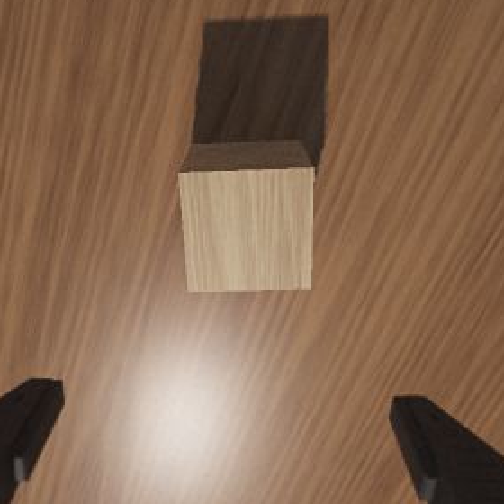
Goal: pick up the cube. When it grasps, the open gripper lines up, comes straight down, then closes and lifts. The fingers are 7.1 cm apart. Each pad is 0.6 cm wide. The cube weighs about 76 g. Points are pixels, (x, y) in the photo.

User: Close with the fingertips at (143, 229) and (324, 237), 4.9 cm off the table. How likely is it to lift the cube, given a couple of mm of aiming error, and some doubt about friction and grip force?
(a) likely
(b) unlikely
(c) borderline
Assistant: c
